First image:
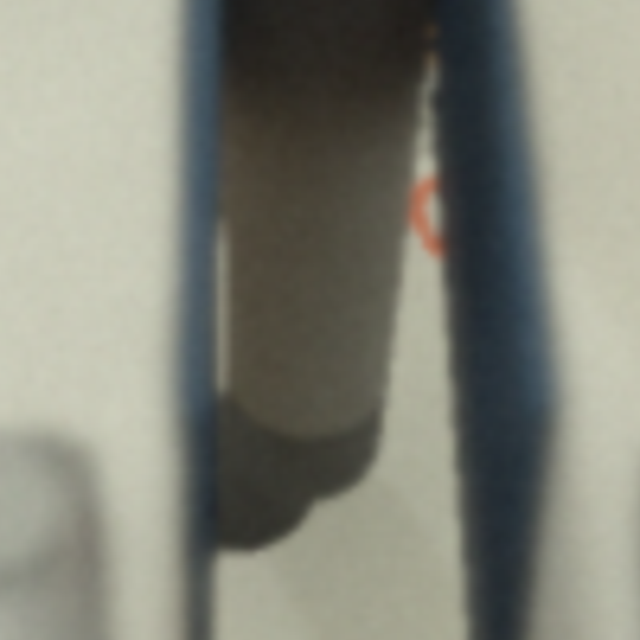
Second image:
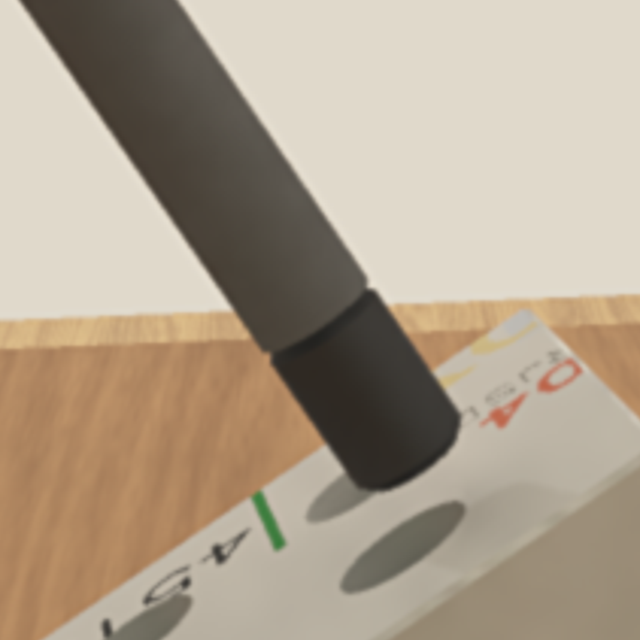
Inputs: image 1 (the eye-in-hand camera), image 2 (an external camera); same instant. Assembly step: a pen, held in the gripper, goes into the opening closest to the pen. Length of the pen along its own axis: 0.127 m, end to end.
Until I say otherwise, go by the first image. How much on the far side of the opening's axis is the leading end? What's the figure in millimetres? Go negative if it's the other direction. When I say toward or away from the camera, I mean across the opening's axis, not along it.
0.7
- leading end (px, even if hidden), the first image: [303, 438]
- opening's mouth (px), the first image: [231, 472]
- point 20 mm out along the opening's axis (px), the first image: [230, 352]
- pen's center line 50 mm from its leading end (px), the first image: [324, 48]
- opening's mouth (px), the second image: [402, 547]
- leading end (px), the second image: [416, 462]
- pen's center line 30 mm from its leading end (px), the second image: [173, 108]
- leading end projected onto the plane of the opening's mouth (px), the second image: [452, 514]
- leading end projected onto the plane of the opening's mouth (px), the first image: [302, 463]

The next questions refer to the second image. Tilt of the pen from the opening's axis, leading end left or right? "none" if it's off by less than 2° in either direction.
none
